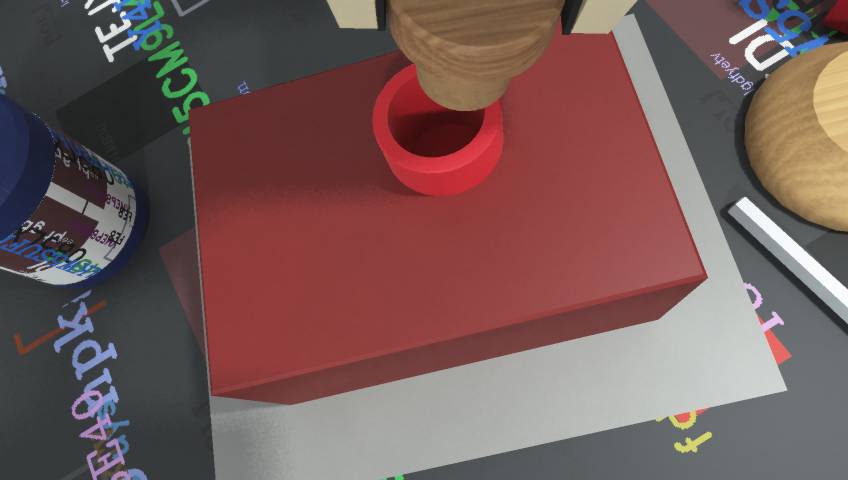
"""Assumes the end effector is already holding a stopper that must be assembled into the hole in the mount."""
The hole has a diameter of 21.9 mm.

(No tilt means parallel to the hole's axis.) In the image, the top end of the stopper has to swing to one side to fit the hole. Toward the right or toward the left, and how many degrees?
Toward the left, 10°
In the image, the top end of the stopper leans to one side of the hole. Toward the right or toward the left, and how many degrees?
Toward the right, 10°
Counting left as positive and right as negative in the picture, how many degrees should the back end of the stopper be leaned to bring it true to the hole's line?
10°
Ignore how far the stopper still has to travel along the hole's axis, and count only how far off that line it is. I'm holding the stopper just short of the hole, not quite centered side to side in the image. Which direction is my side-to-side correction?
Leftward.
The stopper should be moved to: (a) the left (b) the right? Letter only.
a
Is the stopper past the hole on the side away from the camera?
Yes
